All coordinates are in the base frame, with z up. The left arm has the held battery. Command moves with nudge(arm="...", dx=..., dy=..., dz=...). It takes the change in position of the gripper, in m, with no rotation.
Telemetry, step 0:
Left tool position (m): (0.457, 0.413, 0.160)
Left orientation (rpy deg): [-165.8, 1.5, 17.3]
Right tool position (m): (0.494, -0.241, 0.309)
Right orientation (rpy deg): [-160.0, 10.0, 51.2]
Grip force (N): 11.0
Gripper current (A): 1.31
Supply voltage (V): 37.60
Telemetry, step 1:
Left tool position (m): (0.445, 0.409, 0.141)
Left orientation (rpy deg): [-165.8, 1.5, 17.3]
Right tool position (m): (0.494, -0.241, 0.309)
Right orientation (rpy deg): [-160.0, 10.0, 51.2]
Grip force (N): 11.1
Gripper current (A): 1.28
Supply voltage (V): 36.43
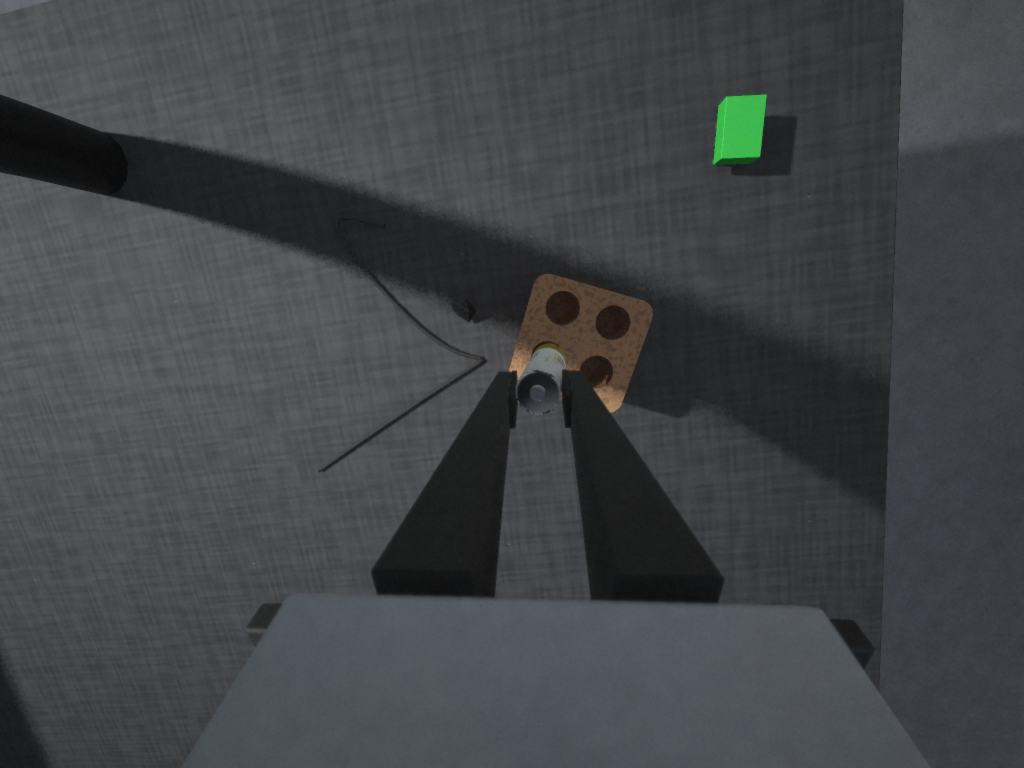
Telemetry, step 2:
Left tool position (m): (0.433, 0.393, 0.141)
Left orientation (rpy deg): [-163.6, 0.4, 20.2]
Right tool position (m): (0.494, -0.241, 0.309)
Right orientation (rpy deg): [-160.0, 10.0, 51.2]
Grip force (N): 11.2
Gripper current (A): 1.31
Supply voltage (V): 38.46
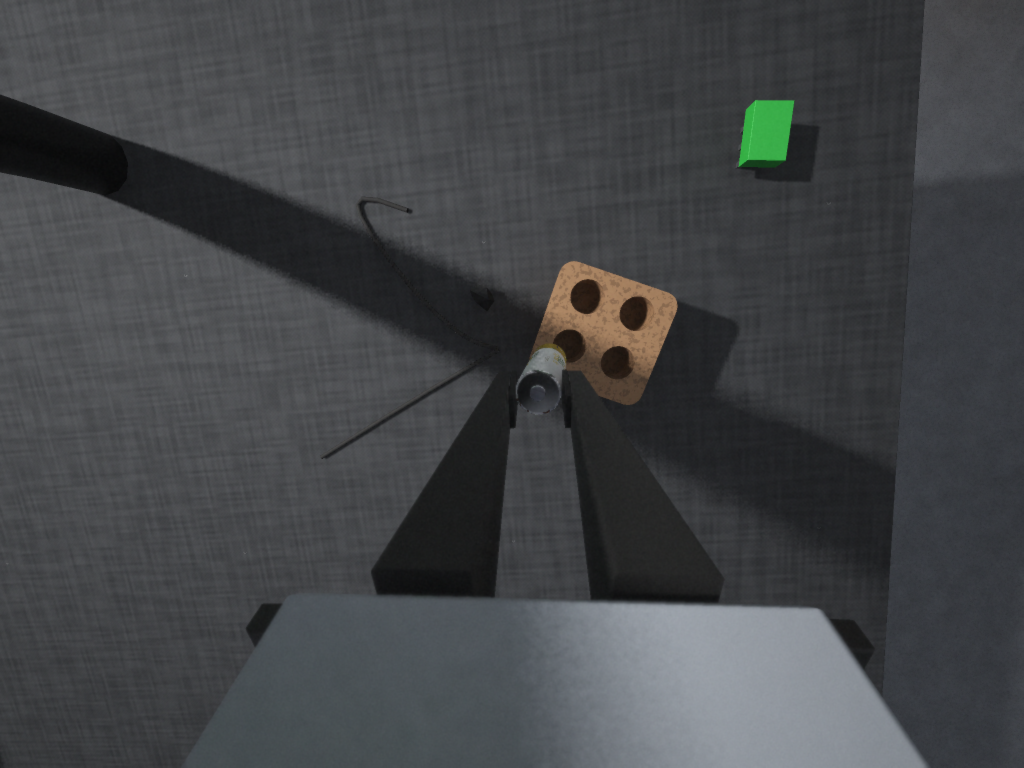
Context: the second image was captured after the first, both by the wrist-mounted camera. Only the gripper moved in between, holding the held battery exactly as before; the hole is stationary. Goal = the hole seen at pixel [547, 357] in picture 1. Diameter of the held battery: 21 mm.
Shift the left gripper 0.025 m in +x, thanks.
nudge(arm="left", dx=0.025, dy=0.000, dz=0.000)

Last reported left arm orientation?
[-163.6, 0.4, 20.2]
